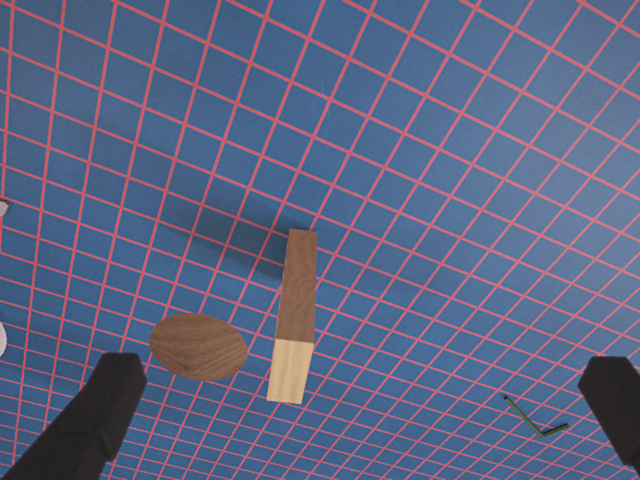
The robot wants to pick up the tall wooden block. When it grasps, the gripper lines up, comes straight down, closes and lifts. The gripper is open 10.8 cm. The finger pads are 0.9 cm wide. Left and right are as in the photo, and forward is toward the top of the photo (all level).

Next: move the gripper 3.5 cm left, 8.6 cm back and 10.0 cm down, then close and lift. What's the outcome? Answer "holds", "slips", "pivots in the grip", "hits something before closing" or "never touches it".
holds

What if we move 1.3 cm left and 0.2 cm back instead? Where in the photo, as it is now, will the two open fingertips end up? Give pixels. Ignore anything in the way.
(93, 372) and (526, 376)
